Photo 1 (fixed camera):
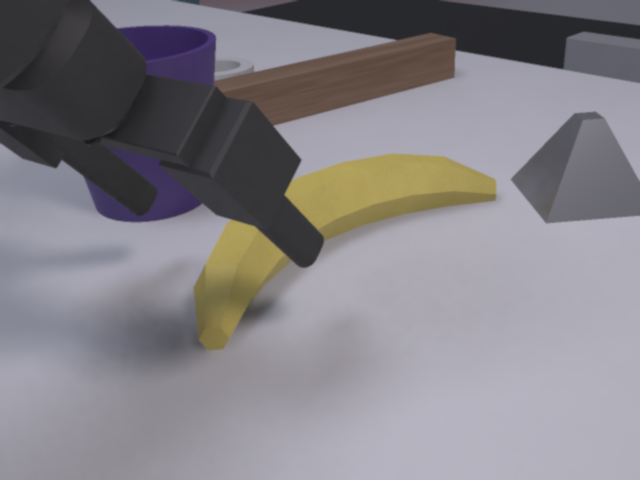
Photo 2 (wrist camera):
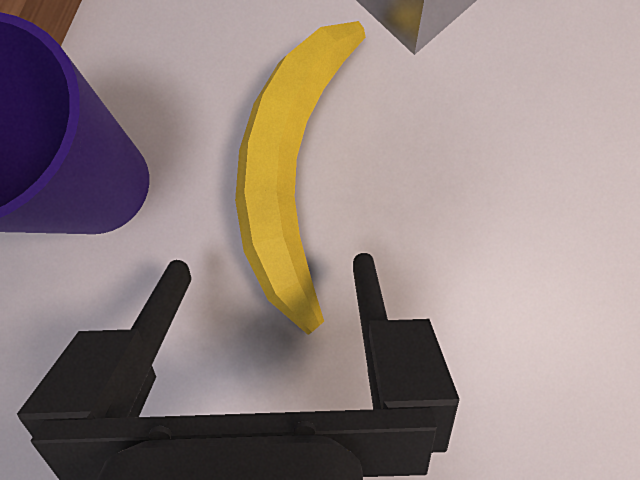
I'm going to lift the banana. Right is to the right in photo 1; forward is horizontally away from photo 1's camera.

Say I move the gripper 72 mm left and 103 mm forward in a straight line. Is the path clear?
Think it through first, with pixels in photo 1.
Path of the gripper's tip: (223, 224) to (99, 137)
Height above the table: 31 mm to 31 mm
After 50 mm, a finger hits the cup at (103, 151).
Answer: No
